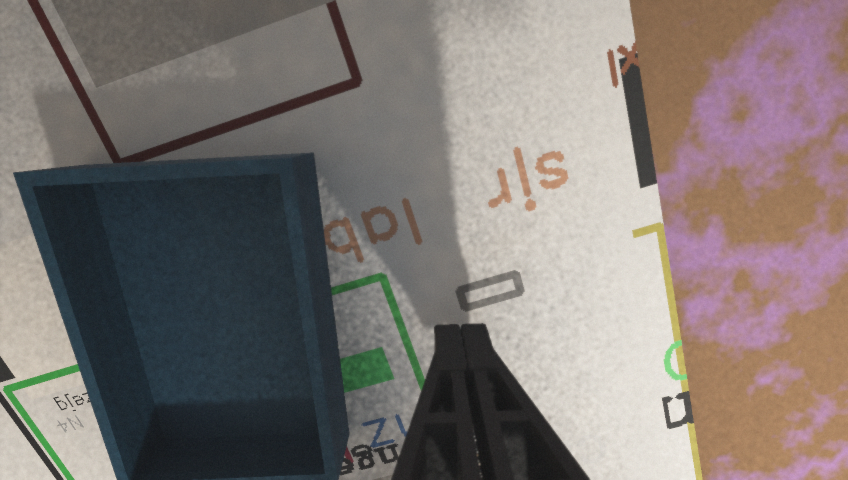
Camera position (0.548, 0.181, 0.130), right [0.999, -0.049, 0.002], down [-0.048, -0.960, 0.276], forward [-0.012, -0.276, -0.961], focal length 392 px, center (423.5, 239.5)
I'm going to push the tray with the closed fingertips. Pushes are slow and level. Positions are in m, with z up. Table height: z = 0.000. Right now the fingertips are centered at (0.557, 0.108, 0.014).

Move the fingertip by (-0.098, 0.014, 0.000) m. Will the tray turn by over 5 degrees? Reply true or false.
false

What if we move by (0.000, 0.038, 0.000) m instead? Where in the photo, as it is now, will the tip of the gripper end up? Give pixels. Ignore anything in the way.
(457, 243)

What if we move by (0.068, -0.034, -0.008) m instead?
(640, 409)

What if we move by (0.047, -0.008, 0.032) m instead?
(648, 434)

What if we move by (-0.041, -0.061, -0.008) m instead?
(358, 479)

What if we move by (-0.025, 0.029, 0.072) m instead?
(324, 454)
